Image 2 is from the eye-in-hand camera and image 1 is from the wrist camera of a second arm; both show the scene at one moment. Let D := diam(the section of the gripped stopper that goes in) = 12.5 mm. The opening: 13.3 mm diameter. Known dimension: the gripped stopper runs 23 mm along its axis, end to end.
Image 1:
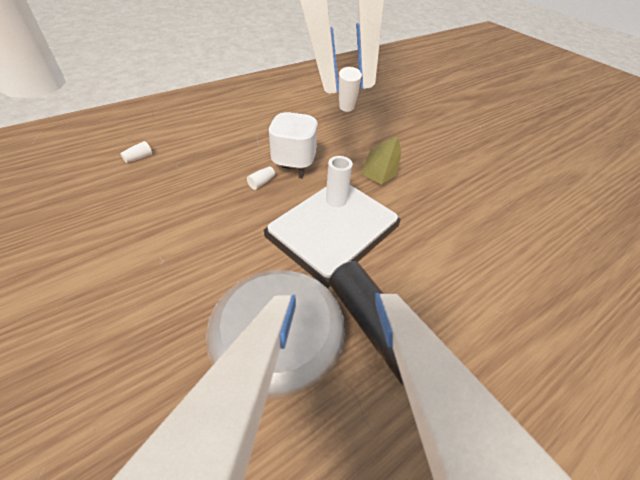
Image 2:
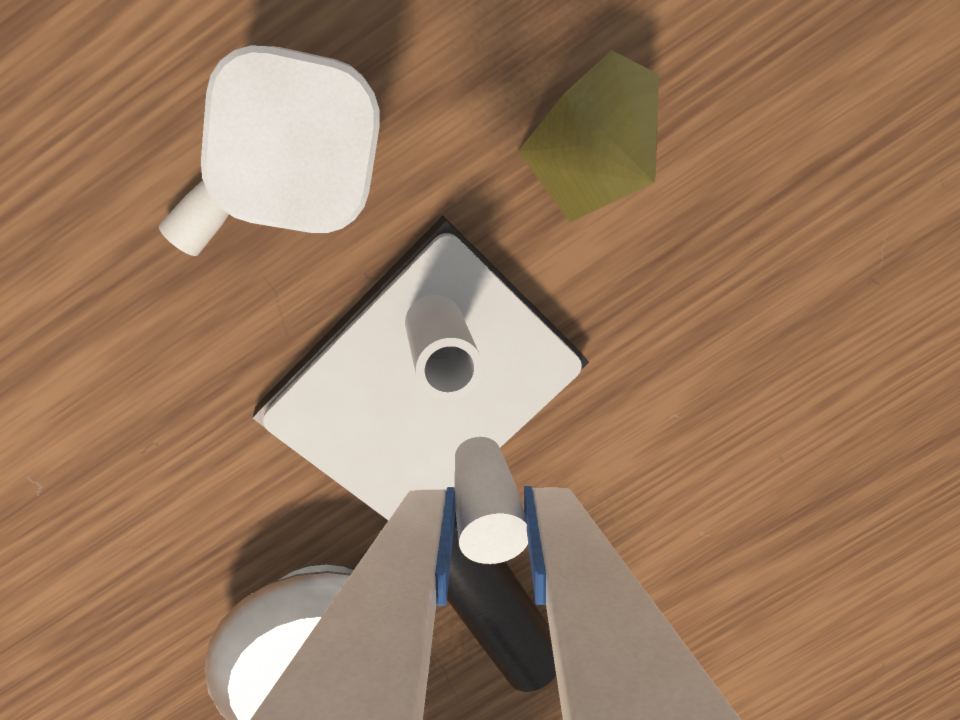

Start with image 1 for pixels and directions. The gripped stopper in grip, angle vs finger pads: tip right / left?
Left

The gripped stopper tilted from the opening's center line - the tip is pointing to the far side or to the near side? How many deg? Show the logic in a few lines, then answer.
If it were straight, the gripped stopper would be seen about 63° from end-on
It's seen about 51° from end-on
Its rear end leans 63 - 51 = 12° to the near side, so its tip points to the far side
So: Far side, 12 deg
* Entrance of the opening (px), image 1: [340, 163]
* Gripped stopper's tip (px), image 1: [346, 106]
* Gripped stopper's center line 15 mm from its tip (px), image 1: [349, 86]
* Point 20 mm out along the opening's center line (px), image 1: [343, 140]
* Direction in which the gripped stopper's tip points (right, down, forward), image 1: [-0.04, 0.50, 0.86]
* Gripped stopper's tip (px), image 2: [477, 454]
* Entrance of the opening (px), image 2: [449, 369]
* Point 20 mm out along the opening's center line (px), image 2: [460, 402]
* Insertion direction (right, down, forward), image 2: [-0.15, -0.38, 0.91]
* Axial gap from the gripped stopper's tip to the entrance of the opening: 45.3 mm
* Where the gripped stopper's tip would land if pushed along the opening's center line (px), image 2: [449, 369]
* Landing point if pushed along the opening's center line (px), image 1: [340, 163]

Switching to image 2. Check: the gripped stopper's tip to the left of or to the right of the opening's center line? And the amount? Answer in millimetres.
0.0 mm
